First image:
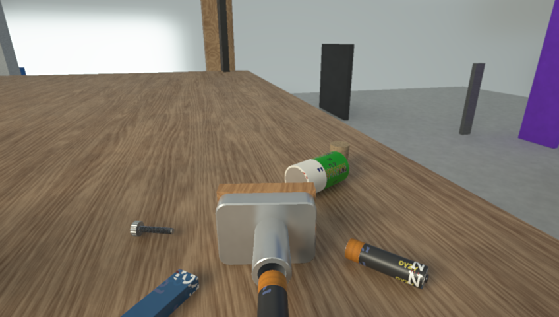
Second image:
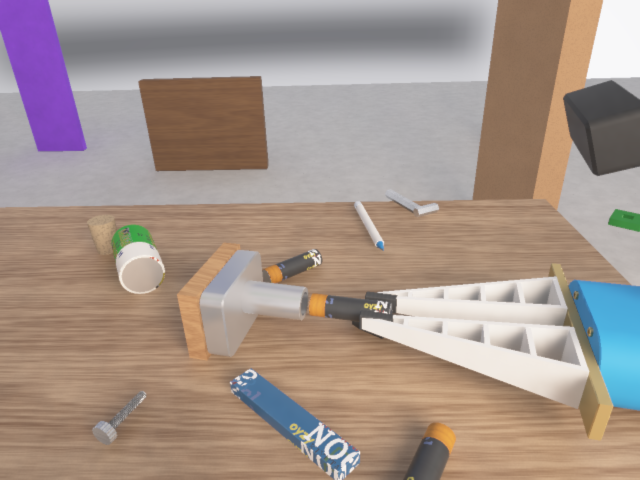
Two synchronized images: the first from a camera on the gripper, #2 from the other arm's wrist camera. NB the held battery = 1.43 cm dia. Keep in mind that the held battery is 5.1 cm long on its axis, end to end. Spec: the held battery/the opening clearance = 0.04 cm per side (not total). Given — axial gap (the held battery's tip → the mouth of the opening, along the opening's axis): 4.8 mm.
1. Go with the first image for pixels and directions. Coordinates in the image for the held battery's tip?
[272, 281]
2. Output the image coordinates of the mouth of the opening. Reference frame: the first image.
[271, 274]
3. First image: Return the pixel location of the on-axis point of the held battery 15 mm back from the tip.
[272, 304]
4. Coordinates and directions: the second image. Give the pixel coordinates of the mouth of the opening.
[304, 303]
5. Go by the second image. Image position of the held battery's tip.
[311, 304]
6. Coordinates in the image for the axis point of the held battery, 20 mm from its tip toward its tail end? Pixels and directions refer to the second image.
[342, 308]
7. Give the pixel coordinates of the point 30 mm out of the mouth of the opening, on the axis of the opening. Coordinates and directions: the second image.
[350, 309]
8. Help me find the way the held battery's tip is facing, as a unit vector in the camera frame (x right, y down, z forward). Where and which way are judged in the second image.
[-0.97, -0.09, 0.23]
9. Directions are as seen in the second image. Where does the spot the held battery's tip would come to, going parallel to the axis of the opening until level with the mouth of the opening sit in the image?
[304, 303]
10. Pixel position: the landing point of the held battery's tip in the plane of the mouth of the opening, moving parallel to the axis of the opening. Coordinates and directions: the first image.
[272, 274]
